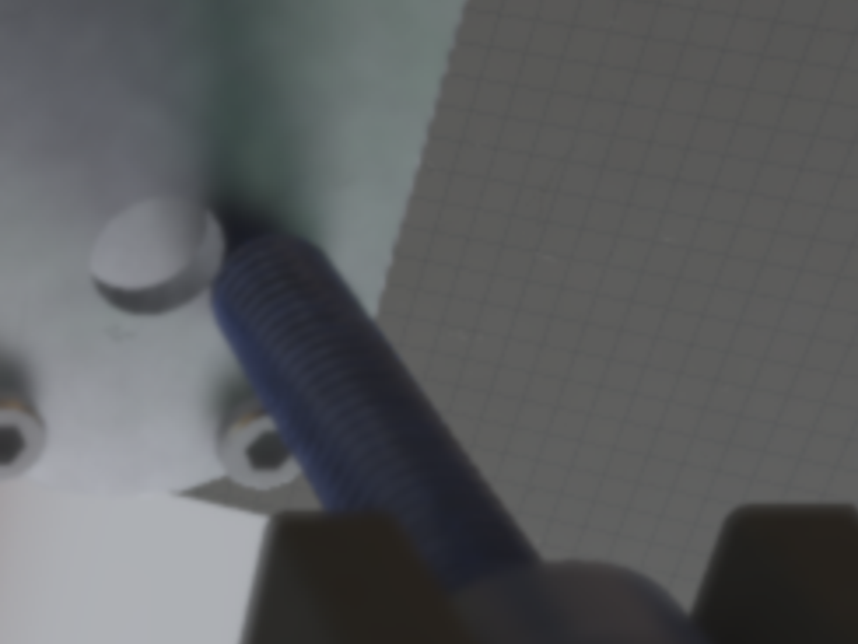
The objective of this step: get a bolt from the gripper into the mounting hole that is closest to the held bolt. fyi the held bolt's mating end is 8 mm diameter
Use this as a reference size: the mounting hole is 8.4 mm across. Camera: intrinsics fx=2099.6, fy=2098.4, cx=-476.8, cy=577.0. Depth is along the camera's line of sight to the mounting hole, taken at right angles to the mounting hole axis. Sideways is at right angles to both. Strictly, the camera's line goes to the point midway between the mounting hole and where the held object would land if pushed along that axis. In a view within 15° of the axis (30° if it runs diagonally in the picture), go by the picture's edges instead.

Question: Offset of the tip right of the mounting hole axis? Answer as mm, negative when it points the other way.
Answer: 4.9

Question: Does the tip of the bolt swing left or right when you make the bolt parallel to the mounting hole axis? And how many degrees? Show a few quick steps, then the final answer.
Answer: Tip at [269, 286]
30 mm back along its center line: [437, 548]
If it were straight, that would be at [437, 548]
The difference has a component of 0.0 px left
At about 20.34 px/mm, that's 0.0 / 20.34 = 0.0 mm
Its tail end leans asin(0.0 / 30) = 0° that way
Final answer: 0°

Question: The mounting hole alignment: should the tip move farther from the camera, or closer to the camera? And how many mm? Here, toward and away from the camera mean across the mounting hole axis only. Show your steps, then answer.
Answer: Tip at [269, 286], mounting hole at [156, 257]
Gap along the axis ≈ 0.2 mm
Pushed straight in, it lands at [268, 285]
Its miss has a component of 80.8 px farther from the camera
Scale that way ≈ 13.23 px/mm
Offset = 80.8 / 13.23 = 6.1 mm
Final answer: 6.1 mm closer
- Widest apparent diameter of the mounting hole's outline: 138 px
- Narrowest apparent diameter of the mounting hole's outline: 112 px
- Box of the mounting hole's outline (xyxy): [90, 197, 223, 315]
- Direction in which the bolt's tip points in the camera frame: [0.00, -0.57, 0.82]
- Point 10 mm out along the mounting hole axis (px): [198, 332]
